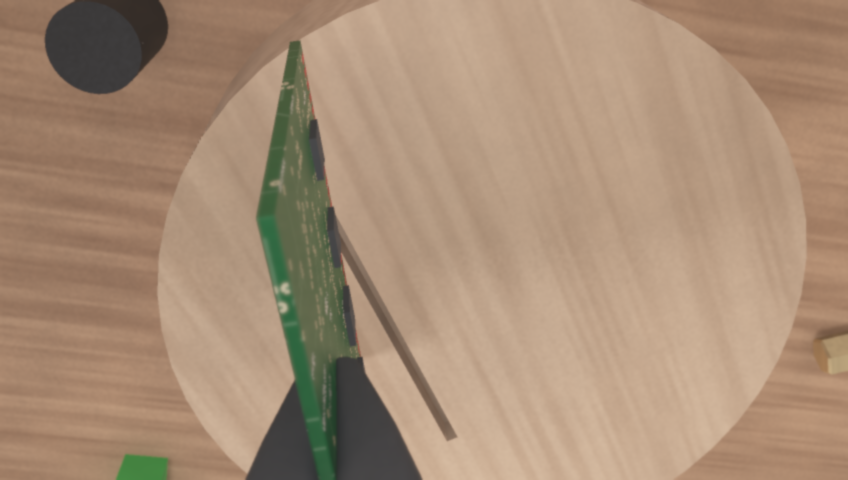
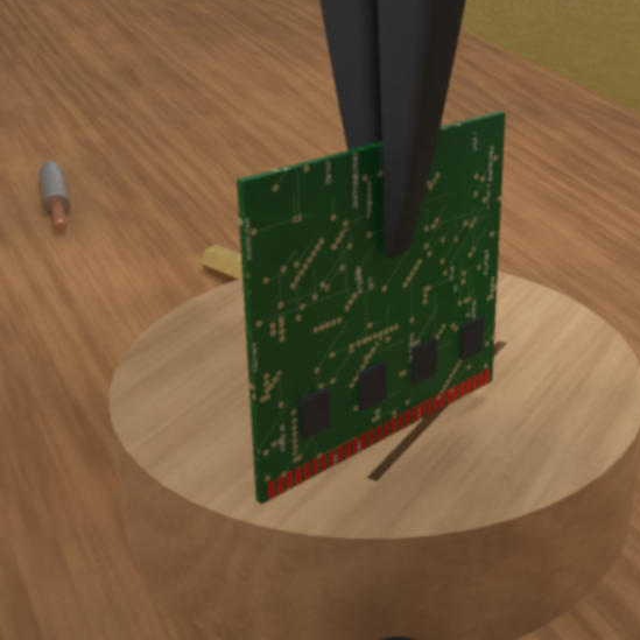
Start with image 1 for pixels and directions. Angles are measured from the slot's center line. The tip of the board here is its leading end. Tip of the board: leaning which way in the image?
Left

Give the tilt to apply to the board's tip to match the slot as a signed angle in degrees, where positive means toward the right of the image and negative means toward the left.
+2°

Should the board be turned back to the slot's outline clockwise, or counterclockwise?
counterclockwise

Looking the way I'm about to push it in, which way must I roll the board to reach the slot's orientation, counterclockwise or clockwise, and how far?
Counterclockwise, 17°.

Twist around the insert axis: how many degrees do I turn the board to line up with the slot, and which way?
17°, counterclockwise

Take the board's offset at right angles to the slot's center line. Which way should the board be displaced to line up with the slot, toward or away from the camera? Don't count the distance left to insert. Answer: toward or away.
away

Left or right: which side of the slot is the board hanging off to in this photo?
left
